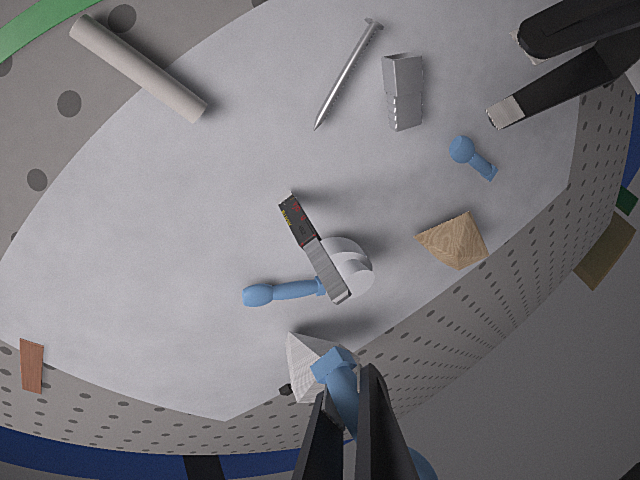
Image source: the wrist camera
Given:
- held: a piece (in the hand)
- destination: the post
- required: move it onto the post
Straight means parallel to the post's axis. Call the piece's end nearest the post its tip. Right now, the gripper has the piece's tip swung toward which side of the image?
Left
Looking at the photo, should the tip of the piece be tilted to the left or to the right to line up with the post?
To the right.
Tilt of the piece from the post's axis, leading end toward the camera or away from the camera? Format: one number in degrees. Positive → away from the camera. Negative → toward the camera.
4
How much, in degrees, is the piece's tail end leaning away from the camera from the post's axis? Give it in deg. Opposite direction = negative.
-4
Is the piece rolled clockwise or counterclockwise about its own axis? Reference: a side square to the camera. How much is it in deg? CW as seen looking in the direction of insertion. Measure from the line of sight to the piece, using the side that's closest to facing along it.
Counterclockwise, 24°
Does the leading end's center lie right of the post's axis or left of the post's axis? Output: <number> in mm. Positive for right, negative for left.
-18
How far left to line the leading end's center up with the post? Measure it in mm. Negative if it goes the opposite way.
-18
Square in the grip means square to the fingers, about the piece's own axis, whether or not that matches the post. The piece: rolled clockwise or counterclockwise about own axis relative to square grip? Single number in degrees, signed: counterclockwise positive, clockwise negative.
4
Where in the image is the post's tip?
[343, 299]
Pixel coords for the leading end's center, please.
[329, 358]
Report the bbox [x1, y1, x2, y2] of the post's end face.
[336, 294, 350, 304]
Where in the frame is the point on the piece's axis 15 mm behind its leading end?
[345, 387]
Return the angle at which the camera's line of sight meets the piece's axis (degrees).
62°
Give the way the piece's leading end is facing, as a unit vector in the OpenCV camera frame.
[-0.40, -0.54, 0.74]
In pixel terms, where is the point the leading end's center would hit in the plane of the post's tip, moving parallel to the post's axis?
[309, 316]
